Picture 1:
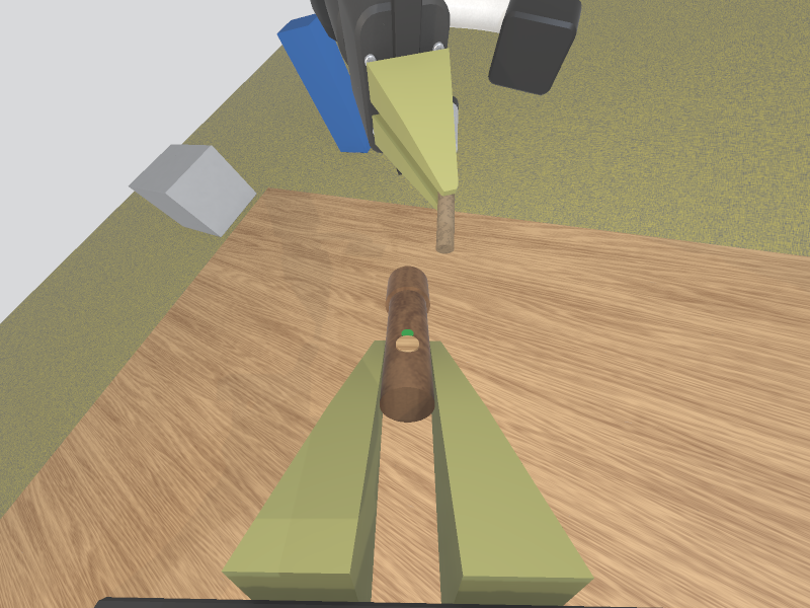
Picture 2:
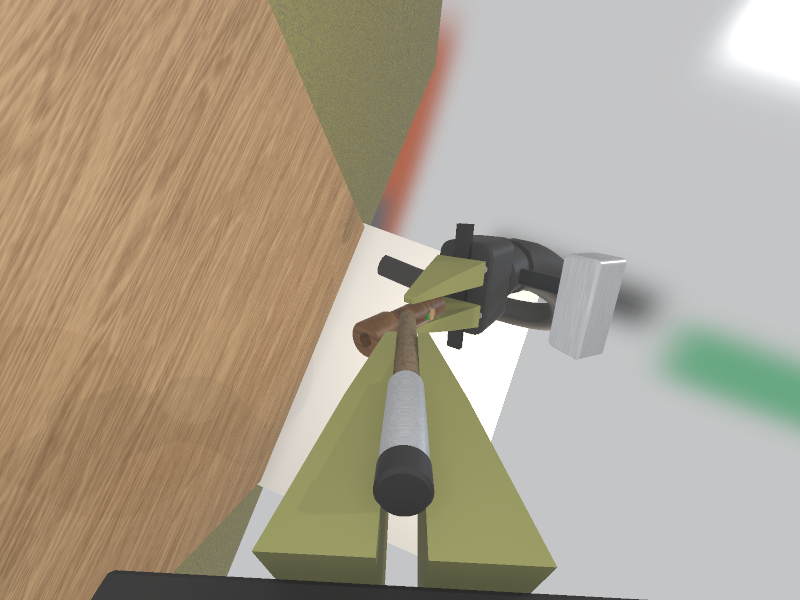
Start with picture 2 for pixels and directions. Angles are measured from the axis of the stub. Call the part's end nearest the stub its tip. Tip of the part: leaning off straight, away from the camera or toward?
Away

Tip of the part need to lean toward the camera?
Yes

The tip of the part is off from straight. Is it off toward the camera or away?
away

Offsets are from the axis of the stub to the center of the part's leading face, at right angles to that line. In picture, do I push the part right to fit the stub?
Yes

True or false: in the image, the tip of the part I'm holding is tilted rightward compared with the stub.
False

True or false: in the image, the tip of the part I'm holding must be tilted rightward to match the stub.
True

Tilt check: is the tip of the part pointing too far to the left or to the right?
left

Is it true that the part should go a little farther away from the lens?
No

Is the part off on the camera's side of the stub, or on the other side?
the other side

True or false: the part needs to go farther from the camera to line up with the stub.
False
